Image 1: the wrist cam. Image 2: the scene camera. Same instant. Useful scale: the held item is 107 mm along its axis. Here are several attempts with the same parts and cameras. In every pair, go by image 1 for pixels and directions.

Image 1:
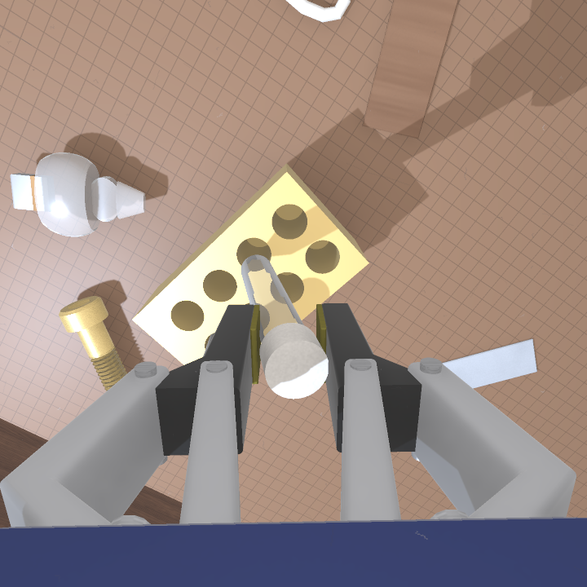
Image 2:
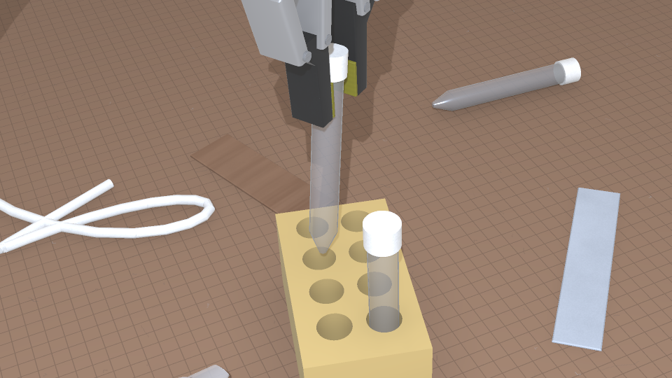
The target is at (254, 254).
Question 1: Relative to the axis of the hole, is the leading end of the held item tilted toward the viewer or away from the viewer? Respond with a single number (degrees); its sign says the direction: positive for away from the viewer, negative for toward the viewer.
+4

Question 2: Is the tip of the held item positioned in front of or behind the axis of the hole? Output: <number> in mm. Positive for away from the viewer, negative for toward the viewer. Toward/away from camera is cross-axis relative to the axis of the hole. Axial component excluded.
+2

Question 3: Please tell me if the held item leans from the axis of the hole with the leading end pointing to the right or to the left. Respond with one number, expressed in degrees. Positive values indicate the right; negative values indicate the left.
-9

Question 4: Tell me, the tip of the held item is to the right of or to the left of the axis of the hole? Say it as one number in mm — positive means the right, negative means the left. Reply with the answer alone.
+1

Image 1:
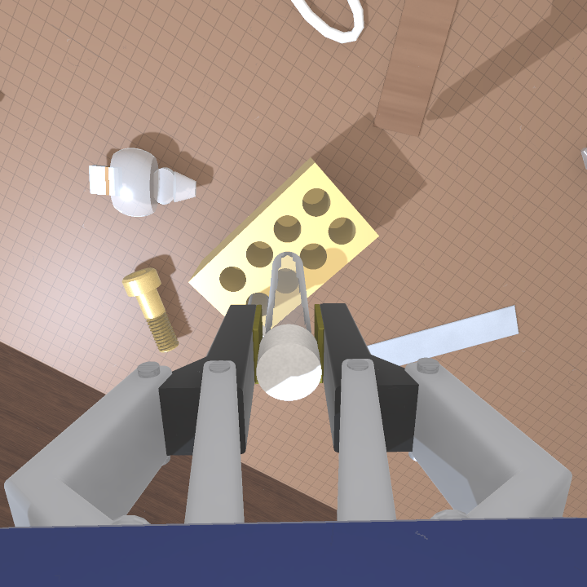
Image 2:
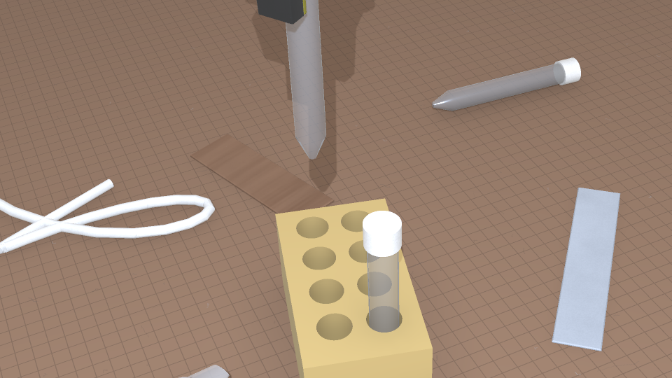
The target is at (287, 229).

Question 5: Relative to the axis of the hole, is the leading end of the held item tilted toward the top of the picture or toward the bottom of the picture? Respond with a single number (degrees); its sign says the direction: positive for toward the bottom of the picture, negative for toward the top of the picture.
0

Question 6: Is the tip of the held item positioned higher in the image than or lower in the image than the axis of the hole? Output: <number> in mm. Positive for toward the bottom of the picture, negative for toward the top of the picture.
+1

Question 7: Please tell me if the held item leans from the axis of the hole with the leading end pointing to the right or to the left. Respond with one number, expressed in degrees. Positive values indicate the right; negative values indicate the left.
0

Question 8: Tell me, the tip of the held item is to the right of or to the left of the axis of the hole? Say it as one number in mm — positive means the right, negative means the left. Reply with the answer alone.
0

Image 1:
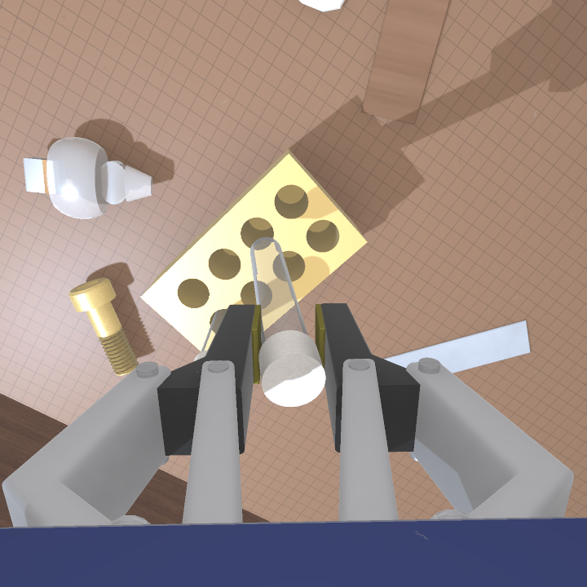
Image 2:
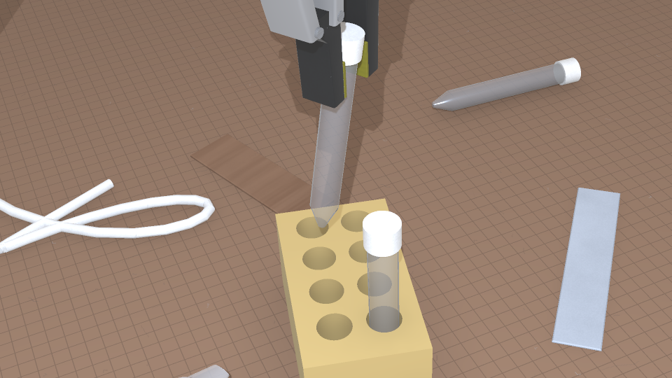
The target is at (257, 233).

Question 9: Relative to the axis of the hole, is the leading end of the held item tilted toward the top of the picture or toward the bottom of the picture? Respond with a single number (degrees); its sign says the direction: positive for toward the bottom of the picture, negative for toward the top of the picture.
-6

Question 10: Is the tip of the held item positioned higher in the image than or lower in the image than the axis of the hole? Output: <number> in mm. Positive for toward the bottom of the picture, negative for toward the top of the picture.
0

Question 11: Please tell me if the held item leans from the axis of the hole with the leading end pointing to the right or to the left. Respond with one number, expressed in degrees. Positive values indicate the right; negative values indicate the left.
-7

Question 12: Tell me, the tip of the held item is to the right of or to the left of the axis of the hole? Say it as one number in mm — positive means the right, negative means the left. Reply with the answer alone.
+4

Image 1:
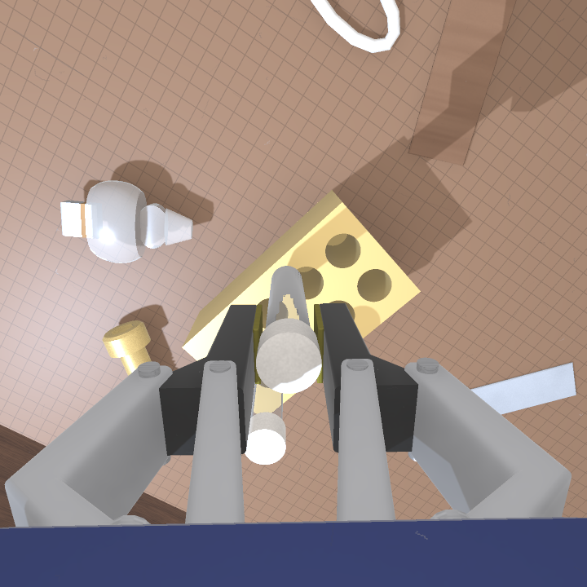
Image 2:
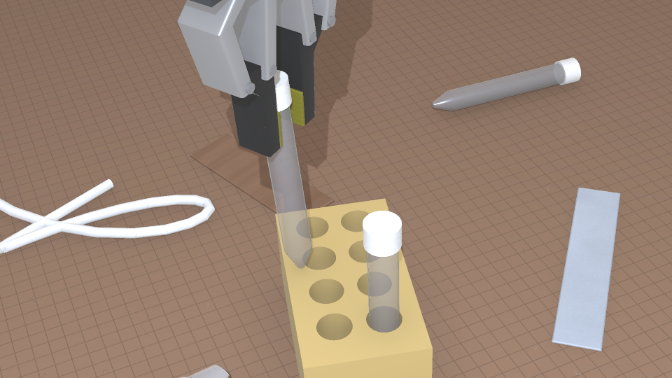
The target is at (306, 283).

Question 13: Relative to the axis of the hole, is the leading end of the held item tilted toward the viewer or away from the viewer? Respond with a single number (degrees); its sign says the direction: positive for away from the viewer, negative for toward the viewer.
+5

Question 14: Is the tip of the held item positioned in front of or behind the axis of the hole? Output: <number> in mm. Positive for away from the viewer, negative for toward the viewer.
-5

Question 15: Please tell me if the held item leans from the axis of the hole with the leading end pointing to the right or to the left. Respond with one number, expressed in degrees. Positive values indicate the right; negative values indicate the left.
-1

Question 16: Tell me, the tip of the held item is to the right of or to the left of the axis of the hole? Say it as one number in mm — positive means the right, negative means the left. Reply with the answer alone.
-9

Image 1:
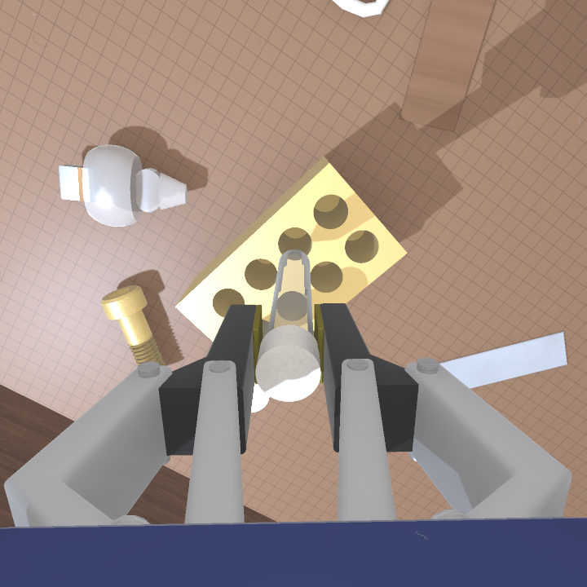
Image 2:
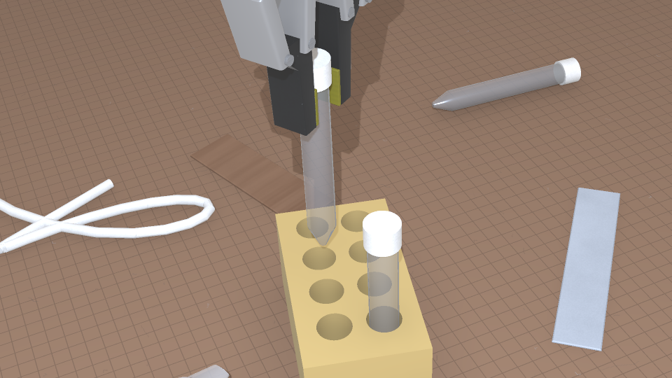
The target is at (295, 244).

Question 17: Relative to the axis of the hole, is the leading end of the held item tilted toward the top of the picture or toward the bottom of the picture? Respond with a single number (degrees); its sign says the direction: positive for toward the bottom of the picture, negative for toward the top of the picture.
-1

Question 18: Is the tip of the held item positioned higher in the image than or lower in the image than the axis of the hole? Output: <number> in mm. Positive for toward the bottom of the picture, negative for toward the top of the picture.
+3

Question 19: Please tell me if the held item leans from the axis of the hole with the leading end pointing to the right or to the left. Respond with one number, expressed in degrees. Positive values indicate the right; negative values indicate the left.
+1

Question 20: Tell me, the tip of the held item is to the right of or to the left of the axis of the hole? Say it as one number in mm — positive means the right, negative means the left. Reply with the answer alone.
0

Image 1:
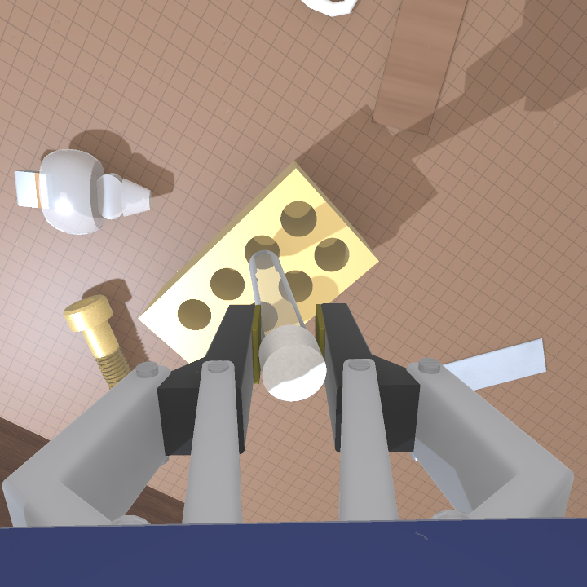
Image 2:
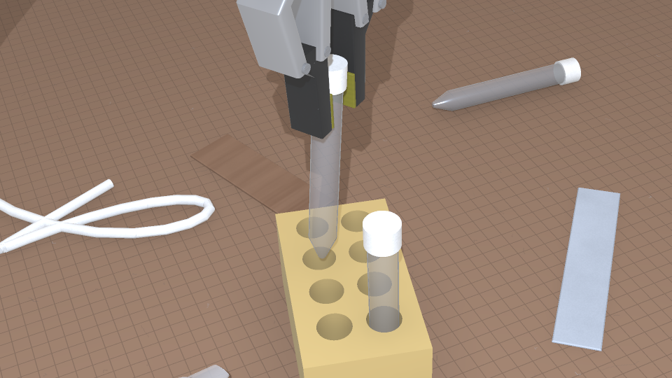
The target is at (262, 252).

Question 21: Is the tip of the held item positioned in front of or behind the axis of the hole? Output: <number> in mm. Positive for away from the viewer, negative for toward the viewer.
+2

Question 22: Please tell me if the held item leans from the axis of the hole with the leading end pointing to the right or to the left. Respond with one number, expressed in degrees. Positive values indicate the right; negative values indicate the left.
-7

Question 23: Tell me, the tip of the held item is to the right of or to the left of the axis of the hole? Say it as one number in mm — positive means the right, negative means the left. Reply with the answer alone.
0
